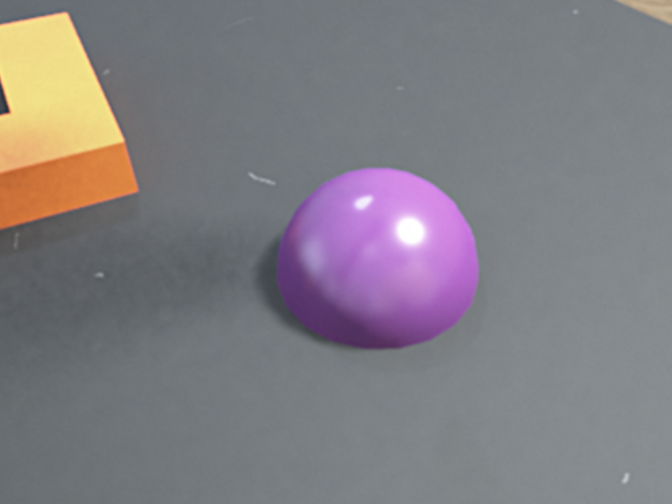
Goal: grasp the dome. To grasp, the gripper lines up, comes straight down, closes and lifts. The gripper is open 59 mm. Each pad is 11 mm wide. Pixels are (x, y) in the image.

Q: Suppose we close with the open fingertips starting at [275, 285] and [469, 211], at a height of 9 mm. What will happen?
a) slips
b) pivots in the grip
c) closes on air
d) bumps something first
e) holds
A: e
